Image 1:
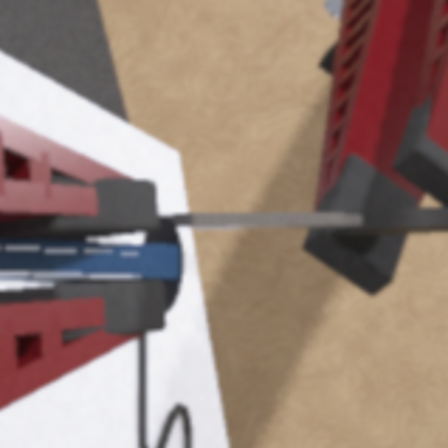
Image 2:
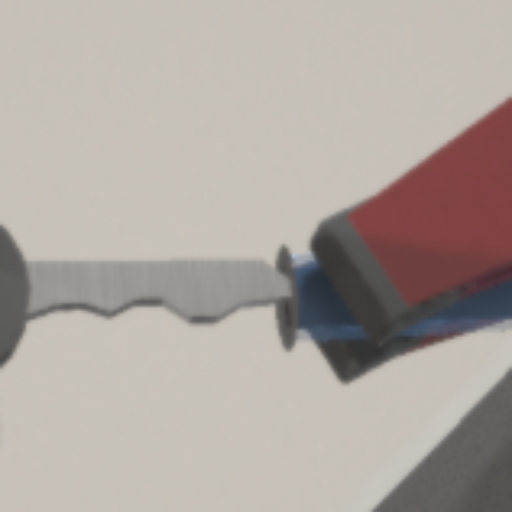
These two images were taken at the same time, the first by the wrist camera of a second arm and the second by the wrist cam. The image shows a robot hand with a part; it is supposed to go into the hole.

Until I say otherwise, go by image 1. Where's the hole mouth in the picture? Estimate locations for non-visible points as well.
x=160, y=265
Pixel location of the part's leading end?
x=161, y=221
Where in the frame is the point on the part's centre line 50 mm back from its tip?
x=429, y=222
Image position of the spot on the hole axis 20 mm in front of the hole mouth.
x=279, y=269
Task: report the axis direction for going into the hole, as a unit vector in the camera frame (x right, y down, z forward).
[-0.83, -0.02, -0.56]
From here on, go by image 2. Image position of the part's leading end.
x=288, y=291
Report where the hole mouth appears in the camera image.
x=285, y=298
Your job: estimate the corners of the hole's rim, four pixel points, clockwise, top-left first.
x=283, y=266, x=291, y=323, x=288, y=330, x=280, y=273
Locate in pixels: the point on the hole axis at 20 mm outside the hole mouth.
x=133, y=305
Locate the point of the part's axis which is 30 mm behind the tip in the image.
x=47, y=293
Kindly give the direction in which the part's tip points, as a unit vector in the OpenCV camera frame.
[0.99, -0.01, 0.14]
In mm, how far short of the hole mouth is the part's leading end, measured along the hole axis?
1.2 mm
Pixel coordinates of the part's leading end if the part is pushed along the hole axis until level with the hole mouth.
x=297, y=290
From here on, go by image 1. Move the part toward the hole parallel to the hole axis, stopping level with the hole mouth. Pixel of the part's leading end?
x=154, y=220
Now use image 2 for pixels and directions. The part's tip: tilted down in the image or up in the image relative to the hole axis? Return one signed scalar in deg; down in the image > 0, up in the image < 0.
2
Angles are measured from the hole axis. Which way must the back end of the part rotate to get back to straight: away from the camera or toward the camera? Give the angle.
Away from the camera, 2°
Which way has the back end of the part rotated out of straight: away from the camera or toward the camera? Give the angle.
Toward the camera, 2°
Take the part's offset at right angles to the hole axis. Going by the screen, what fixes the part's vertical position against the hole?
Bring it lower
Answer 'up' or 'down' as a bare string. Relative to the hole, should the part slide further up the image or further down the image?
down
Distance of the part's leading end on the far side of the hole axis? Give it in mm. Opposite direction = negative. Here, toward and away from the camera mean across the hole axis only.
-6.7
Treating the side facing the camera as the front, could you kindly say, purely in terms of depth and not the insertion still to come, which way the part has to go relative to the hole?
Toward the back
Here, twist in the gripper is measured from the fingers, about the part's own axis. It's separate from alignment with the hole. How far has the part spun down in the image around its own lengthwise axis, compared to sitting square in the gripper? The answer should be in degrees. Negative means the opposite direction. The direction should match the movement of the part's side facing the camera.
-24
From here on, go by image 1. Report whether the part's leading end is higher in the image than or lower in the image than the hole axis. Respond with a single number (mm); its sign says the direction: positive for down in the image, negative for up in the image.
-6.2
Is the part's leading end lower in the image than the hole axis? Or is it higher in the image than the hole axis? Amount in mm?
Higher, 6.2 mm
